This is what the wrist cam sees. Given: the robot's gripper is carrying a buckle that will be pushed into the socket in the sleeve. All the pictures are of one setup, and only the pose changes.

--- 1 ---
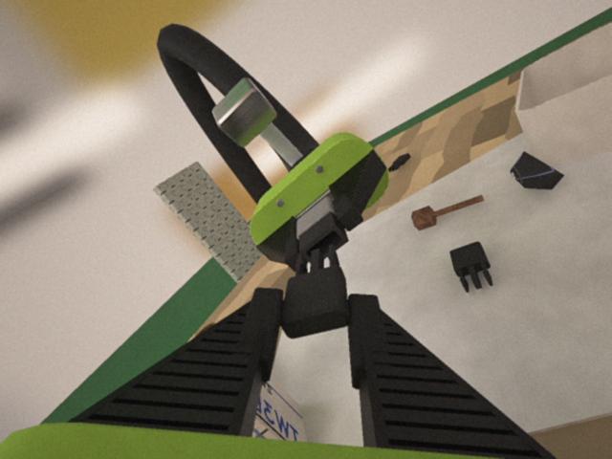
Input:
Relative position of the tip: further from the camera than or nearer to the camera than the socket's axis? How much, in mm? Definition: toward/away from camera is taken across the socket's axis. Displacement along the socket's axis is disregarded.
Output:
Nearer, 5.0 mm
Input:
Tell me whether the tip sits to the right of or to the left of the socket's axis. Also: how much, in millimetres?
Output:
Left, 3.1 mm
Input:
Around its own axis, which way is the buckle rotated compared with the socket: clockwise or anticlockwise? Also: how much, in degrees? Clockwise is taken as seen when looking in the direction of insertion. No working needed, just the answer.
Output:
Clockwise, 19°
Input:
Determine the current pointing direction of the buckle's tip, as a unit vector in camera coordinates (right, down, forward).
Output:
[0.06, -0.49, 0.87]
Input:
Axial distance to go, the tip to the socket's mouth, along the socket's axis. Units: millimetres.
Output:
17.2 mm

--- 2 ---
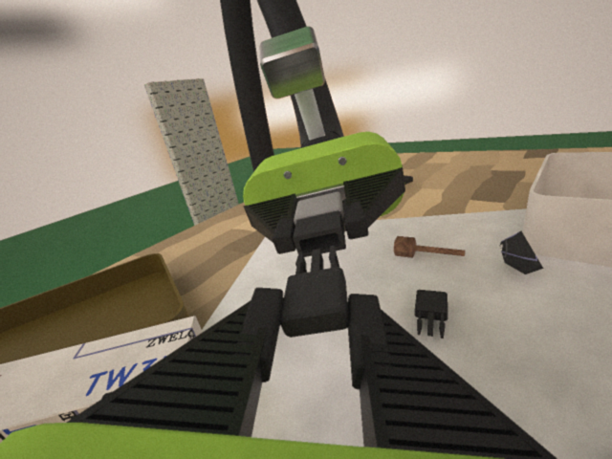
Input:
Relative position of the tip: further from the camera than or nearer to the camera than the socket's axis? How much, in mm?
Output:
Nearer, 0.3 mm
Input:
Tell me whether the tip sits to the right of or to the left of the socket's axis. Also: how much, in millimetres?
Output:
Left, 0.4 mm
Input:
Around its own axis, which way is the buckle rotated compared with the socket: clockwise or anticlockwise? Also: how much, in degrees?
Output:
0°
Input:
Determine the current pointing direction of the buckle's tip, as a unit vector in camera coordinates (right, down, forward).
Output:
[0.06, -0.49, 0.87]
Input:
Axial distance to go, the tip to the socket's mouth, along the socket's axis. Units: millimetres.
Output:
10.2 mm

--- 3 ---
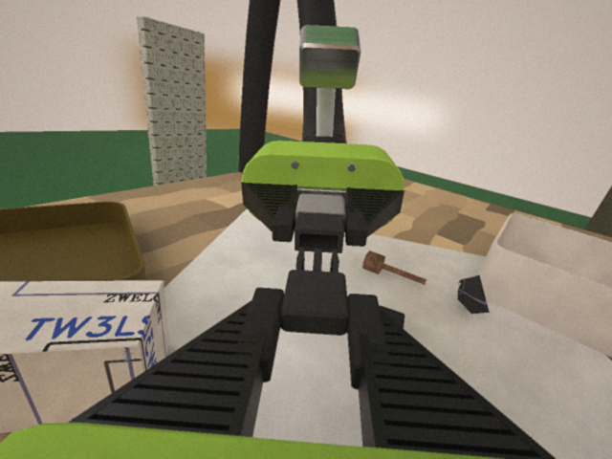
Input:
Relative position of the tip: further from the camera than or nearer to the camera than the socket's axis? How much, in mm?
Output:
0.0 mm
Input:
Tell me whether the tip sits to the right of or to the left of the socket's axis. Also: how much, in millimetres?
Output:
0.0 mm
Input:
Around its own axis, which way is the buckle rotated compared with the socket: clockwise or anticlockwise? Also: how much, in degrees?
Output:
0°
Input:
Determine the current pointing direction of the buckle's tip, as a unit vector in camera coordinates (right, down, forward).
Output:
[0.06, -0.49, 0.87]
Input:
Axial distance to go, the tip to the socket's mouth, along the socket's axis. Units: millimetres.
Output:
11.4 mm

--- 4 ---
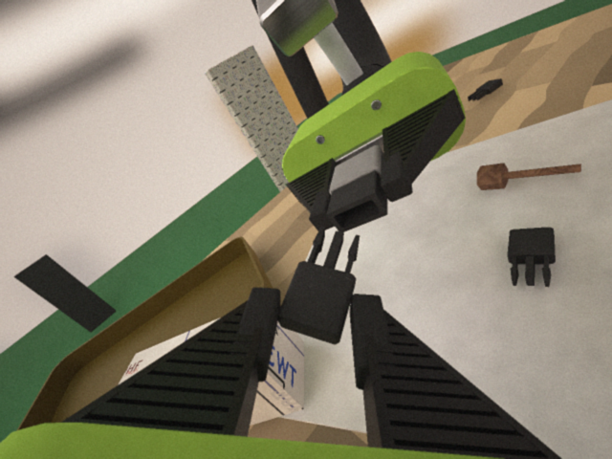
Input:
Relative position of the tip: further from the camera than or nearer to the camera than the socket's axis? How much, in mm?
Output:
Further, 3.5 mm
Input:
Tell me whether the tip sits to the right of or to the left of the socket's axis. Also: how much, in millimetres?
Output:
Left, 5.2 mm
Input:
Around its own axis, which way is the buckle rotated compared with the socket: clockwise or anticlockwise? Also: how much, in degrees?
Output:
Clockwise, 36°
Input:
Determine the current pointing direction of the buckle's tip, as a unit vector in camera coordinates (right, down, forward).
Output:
[0.32, -0.78, 0.54]
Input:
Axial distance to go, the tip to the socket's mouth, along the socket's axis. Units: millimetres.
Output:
10.3 mm

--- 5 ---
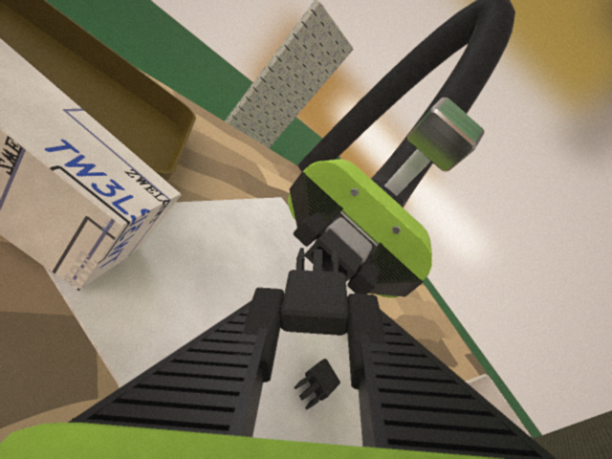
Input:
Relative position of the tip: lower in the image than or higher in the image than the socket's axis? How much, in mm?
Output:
Higher, 6.7 mm
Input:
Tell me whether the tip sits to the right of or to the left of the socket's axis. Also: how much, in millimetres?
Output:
Left, 2.6 mm
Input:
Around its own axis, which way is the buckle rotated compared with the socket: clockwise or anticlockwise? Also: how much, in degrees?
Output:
Anticlockwise, 35°
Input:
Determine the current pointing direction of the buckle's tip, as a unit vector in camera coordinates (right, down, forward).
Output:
[0.06, -0.49, 0.87]
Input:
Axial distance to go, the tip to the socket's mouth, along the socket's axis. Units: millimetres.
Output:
8.0 mm

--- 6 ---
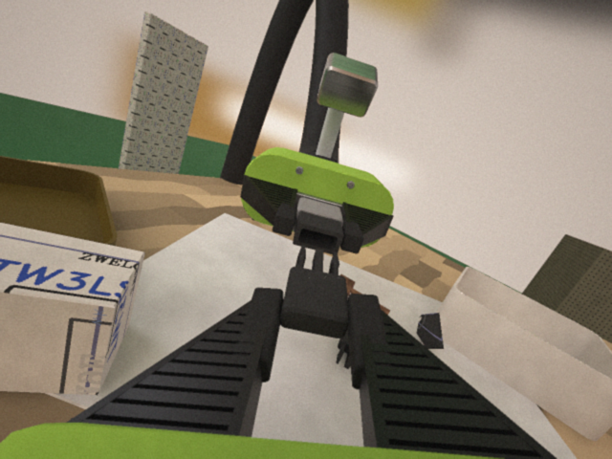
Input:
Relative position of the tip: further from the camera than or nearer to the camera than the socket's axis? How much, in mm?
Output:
Nearer, 0.1 mm
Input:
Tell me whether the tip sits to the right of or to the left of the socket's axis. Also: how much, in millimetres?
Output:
Left, 0.1 mm
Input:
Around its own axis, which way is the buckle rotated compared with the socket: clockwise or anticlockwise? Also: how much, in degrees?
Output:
Anticlockwise, 3°
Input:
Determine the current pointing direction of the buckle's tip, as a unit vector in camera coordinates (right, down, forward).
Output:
[0.06, -0.49, 0.87]
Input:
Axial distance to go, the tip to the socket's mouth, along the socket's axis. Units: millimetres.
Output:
16.7 mm
